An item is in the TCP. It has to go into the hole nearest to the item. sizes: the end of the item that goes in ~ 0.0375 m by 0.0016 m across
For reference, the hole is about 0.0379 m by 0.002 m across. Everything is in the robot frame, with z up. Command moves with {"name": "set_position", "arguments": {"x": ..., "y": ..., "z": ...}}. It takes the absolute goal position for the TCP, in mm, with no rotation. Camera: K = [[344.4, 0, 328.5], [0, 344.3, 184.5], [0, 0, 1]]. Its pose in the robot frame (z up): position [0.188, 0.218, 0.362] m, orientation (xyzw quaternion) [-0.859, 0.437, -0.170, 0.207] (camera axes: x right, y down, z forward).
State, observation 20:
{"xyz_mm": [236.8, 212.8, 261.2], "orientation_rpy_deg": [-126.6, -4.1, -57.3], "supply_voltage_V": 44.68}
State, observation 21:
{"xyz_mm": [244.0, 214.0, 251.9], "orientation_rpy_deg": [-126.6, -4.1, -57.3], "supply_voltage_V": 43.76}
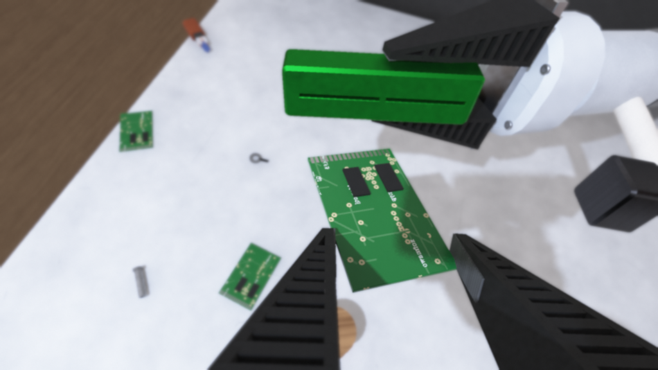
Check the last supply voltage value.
43.76 V
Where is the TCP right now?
[244.0, 214.0, 251.9]
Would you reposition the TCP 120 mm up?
{"name": "set_position", "arguments": {"x": 244.0, "y": 214.0, "z": 371.9}}
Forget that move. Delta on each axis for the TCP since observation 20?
[7.2, 1.2, -9.3]
